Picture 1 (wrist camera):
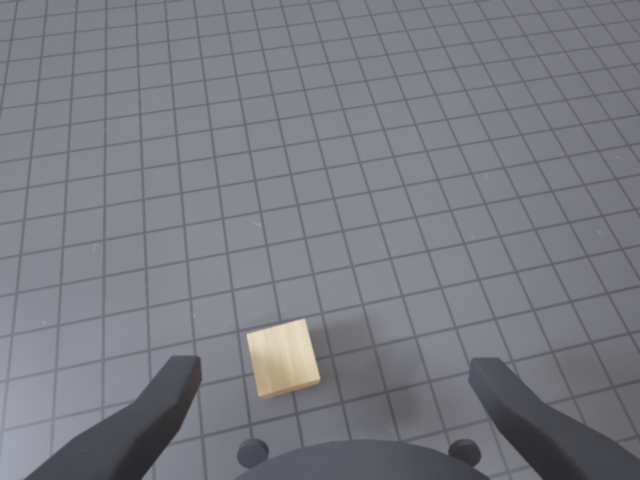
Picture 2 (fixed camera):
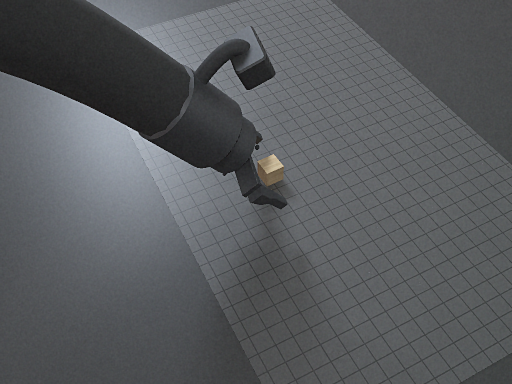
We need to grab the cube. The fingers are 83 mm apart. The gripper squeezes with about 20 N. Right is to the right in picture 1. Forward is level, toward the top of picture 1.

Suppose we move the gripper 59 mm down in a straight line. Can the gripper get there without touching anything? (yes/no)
no
